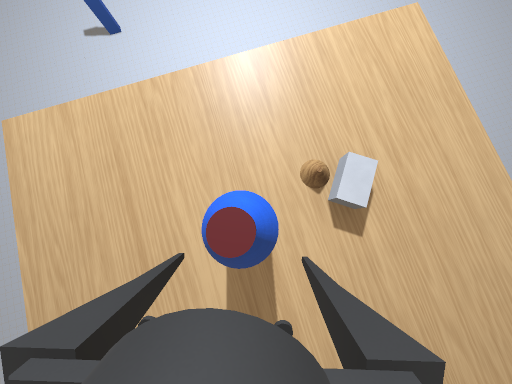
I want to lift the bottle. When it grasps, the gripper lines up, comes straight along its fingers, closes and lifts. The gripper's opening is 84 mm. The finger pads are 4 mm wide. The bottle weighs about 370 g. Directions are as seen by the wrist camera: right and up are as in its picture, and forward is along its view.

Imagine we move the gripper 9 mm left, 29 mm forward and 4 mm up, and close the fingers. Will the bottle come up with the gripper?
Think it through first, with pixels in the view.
Open fingertips: (186, 239) and (283, 241)
Their height above the table: 132 mm
Way in: clear.
The fingers overlap it by 28 mm from their tips.
Width at the pads: 62 mm
Once gripped, the pads press on it about 15° from head-on.
Weight: about 370 g
Center of mass: (244, 226)
The pads can hold that.
Answer: Yes.

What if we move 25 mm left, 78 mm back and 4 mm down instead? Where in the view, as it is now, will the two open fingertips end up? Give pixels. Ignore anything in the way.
(17, 347) and (279, 356)

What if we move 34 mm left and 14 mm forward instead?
(148, 249) and (254, 252)

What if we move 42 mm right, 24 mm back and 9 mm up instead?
(241, 252) and (383, 256)

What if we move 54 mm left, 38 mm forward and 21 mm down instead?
(140, 264) and (232, 267)

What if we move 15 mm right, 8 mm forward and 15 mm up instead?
(208, 232) and (319, 235)

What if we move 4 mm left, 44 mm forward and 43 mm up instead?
(197, 194) and (286, 196)

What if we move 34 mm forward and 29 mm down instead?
(198, 275) and (292, 278)

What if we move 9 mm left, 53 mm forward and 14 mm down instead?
(194, 251) and (280, 254)
